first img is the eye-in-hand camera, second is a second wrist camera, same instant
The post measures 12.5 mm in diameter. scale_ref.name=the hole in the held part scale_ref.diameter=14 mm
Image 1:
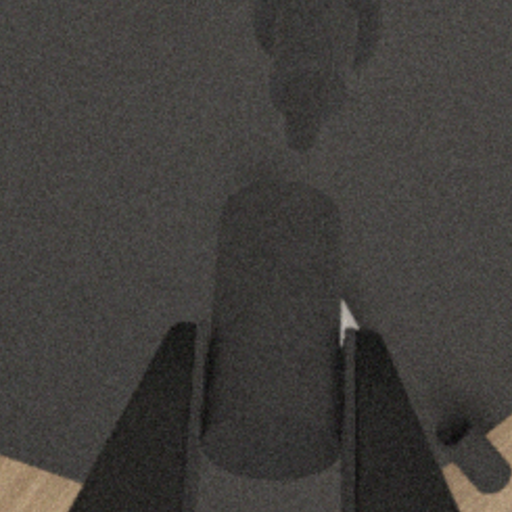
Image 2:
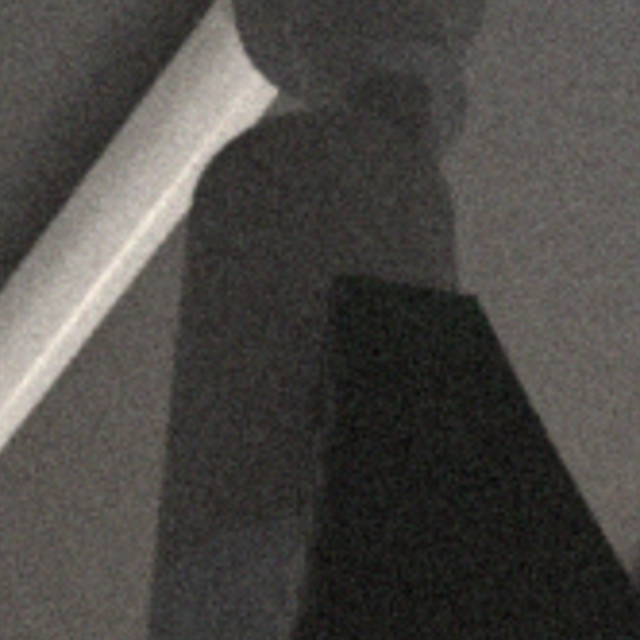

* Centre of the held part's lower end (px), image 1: (280, 220)
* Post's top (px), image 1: (300, 141)
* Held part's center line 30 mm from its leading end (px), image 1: (273, 407)
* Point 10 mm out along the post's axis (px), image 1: (294, 190)
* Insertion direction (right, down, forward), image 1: [0.08, -0.77, 0.63]
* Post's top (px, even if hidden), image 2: (414, 192)
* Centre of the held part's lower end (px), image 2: (321, 221)
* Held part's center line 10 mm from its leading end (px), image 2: (319, 319)
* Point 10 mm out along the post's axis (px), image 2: (437, 275)
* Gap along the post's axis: 8 mm
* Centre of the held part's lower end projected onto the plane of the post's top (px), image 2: (308, 157)
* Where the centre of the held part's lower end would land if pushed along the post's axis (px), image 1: (286, 182)
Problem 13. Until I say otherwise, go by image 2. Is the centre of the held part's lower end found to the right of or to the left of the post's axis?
Left
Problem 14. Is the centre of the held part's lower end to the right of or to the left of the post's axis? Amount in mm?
Left, 6 mm
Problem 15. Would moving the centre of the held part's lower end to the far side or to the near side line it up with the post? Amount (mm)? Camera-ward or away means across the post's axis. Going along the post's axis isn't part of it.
Far side, 5 mm
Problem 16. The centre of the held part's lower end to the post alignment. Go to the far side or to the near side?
Far side
